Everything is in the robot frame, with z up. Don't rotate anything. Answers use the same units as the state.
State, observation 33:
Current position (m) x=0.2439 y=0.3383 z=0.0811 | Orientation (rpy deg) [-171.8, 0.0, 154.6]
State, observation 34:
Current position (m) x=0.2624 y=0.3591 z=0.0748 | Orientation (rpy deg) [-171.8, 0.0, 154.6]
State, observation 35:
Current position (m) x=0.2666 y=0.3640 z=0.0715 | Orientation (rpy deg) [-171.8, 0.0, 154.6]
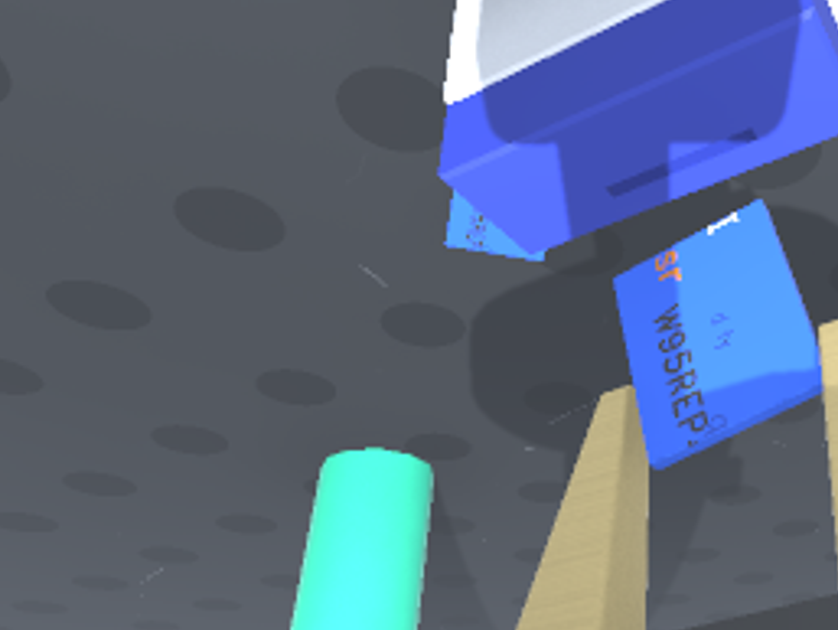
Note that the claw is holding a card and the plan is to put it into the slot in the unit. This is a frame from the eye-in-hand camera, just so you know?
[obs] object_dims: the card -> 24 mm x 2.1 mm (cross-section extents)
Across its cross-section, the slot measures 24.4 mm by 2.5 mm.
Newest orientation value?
[-171.8, 0.0, 154.6]
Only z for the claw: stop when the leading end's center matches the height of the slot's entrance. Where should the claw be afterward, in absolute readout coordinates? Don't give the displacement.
x=0.2666 y=0.3640 z=0.0576
